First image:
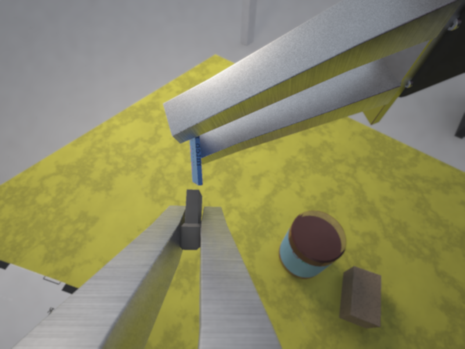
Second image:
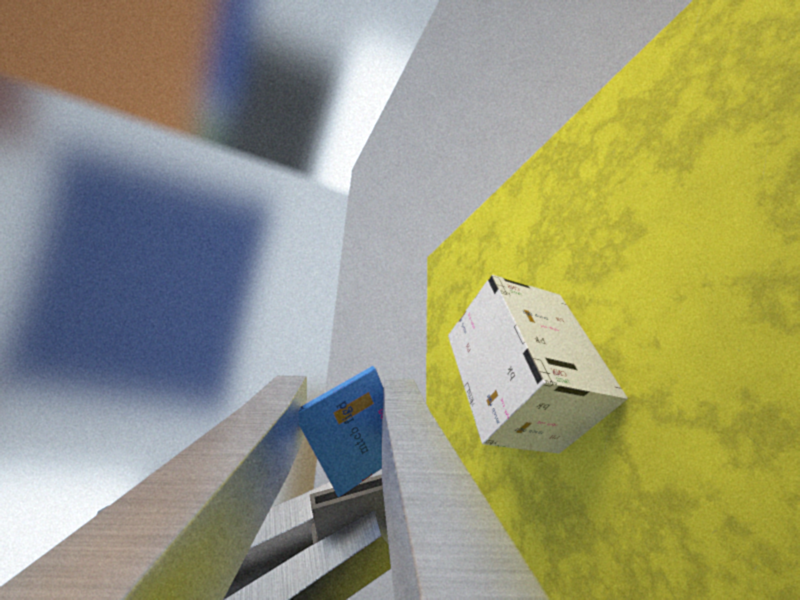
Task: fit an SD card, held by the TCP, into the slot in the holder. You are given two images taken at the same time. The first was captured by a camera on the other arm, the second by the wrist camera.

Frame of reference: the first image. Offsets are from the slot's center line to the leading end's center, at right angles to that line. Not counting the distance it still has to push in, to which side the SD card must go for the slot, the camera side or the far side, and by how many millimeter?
To the camera side, 6 mm.

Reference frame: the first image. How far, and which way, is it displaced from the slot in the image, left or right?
1 mm right

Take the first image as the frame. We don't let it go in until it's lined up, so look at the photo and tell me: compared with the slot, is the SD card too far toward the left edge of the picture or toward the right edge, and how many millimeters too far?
Toward the right edge, 1 mm

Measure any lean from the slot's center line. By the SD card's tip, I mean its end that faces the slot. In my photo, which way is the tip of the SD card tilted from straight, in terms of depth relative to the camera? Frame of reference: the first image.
Away from the camera

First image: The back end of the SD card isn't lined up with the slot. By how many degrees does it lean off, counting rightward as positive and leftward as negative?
-7°

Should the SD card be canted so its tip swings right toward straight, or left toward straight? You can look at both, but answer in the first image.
Left
